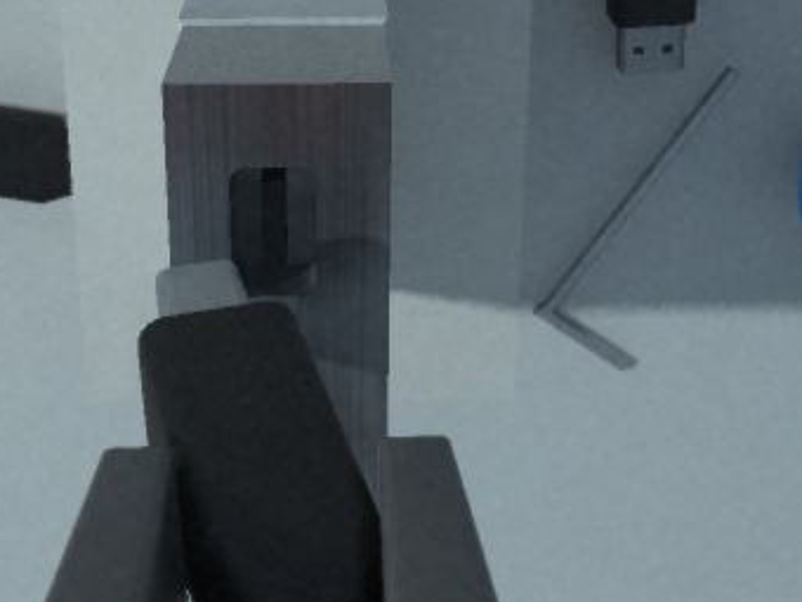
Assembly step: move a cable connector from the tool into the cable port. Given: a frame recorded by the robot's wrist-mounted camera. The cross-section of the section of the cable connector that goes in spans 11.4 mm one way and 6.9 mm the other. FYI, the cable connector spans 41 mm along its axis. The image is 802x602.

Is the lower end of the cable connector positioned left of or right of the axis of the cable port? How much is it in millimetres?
5.4 mm left

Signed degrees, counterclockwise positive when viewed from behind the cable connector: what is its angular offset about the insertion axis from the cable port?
+2

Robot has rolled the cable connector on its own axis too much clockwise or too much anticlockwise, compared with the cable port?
anticlockwise

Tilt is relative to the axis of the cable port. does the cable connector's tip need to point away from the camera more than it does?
yes

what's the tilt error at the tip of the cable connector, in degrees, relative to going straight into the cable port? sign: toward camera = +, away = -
+11°

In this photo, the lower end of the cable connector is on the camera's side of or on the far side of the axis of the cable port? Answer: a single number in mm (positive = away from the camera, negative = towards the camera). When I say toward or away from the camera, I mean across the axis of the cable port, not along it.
5.0

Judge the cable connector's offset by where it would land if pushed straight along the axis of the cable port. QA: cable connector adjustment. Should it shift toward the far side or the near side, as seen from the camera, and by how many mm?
Near side, 5.0 mm

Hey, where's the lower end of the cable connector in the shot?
[198, 318]

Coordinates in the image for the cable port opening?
[273, 233]

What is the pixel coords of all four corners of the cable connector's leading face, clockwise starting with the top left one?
[153, 268], [235, 256], [241, 366], [163, 379]

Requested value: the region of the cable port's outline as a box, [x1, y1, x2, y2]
[228, 166, 316, 297]

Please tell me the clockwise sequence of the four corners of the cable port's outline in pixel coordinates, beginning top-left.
[228, 167], [315, 166], [316, 296], [232, 297]

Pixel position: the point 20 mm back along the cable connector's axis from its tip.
[248, 463]

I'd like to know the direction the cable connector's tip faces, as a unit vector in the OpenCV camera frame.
[-0.25, -0.60, 0.76]

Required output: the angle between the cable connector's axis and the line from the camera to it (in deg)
36

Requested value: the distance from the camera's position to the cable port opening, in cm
15.4 cm

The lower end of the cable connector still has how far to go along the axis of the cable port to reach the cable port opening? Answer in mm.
10.4 mm

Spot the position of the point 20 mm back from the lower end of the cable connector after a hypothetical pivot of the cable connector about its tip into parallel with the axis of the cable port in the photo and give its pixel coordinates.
[180, 417]

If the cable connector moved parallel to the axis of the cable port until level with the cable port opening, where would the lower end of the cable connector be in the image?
[206, 276]
